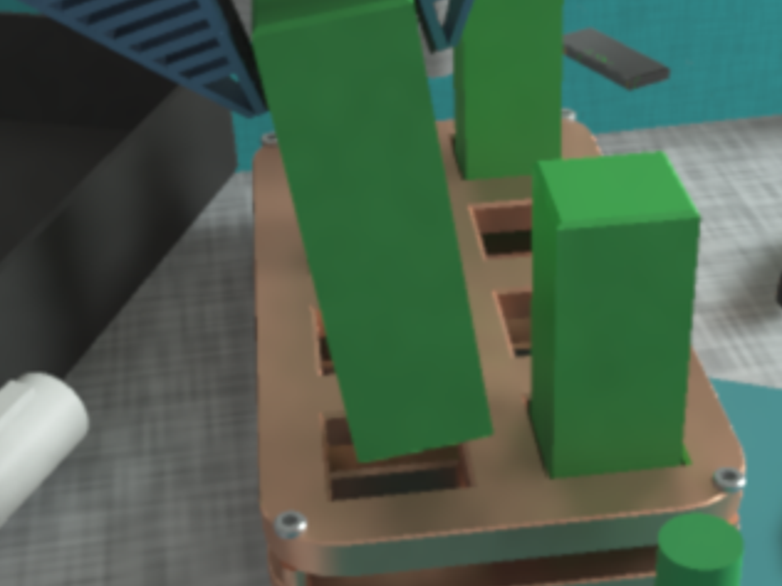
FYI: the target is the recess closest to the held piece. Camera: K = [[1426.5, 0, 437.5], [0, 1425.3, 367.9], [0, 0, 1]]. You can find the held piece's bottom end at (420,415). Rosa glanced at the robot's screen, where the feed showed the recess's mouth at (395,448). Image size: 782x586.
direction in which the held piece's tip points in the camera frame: [0.17, 0.83, 0.53]
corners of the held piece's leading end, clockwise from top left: (356,395), (472,371), (488,437), (364,462)
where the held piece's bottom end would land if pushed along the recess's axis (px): (423,466)
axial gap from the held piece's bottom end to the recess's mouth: 11.6 mm

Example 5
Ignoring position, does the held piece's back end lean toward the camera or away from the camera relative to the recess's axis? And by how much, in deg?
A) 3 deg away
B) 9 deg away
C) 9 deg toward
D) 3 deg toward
A

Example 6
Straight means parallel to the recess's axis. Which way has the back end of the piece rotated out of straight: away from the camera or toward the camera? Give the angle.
Away from the camera, 3°
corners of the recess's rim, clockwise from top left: (324,415), (454,402), (471,484), (331,498)

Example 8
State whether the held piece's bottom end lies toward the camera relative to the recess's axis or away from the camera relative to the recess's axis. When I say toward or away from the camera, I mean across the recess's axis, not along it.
toward

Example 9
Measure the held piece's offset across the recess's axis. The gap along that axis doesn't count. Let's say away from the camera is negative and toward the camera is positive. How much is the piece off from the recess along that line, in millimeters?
+5.8 mm
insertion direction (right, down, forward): [0.03, 0.82, 0.57]
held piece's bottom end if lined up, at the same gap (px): (392,398)

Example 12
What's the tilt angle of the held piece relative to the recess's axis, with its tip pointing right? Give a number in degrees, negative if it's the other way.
8
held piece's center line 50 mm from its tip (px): (364,161)
